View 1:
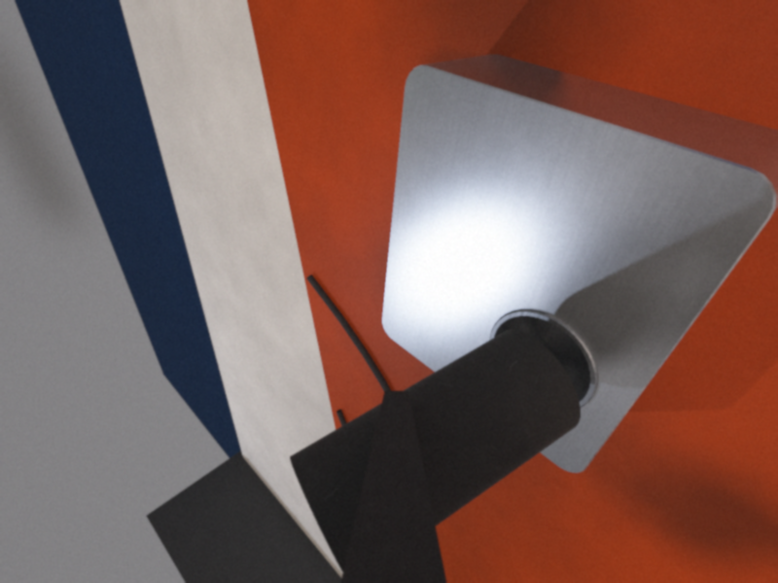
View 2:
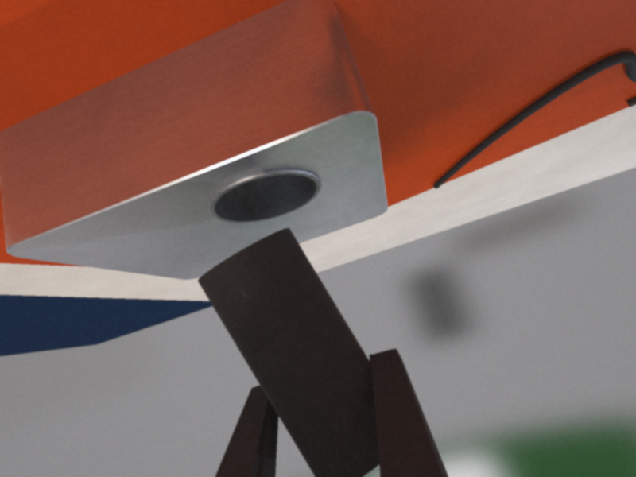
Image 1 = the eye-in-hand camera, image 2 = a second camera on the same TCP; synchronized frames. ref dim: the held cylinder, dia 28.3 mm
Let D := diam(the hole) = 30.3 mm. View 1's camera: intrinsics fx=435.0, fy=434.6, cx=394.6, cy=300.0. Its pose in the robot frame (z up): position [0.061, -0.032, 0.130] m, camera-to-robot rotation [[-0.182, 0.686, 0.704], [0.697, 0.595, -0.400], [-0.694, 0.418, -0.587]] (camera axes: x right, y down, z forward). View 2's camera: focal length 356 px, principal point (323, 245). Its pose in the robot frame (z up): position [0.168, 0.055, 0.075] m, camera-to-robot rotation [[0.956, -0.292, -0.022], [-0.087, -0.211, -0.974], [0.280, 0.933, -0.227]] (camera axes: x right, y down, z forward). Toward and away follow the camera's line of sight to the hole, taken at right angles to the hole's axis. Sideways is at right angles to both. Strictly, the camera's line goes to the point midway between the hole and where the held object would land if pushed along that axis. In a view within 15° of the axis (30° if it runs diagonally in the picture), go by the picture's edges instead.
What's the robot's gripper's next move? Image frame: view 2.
Tilt the held cylinder's back end 16° to the left and 10° nearer to the camera, pivoting on its tip. Move the held cylinder 10 mm to the right and 2 mm further from the camera. Then push it straight in.
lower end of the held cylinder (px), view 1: (535, 379)
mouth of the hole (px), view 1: (537, 362)
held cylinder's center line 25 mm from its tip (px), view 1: (454, 431)
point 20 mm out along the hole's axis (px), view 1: (499, 400)
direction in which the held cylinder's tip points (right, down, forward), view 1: [0.85, -0.43, 0.30]
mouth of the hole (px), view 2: (267, 200)
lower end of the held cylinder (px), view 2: (245, 254)
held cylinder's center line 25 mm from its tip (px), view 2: (292, 332)
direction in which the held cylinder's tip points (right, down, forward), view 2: [-0.52, -0.86, 0.01]
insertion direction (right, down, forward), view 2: [-0.28, -0.93, 0.23]
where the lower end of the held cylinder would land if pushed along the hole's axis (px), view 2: (233, 206)
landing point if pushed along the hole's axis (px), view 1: (562, 351)
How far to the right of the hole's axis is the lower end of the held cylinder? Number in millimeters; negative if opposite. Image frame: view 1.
3
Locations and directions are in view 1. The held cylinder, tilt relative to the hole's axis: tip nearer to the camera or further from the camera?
nearer
